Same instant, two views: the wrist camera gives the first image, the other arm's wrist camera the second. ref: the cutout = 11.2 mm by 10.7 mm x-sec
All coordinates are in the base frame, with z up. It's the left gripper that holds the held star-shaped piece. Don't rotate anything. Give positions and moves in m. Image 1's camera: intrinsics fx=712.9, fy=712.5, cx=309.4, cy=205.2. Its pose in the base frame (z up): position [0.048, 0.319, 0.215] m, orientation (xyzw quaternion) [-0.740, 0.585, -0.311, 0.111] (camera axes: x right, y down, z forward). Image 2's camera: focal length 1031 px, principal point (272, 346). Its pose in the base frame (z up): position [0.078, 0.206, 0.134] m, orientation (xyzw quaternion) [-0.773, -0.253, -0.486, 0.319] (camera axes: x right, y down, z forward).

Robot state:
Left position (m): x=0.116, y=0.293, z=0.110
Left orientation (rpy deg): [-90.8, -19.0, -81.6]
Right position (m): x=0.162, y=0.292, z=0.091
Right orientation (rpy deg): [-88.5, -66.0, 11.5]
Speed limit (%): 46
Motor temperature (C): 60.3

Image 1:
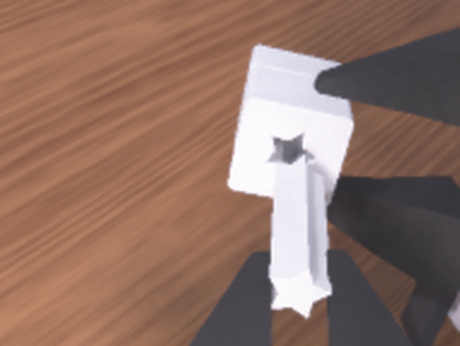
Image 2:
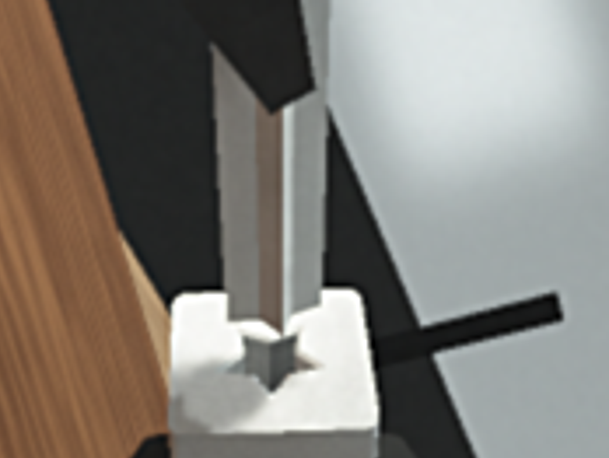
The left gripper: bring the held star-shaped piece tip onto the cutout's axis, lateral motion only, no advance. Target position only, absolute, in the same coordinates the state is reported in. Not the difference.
x=0.116, y=0.295, z=0.110
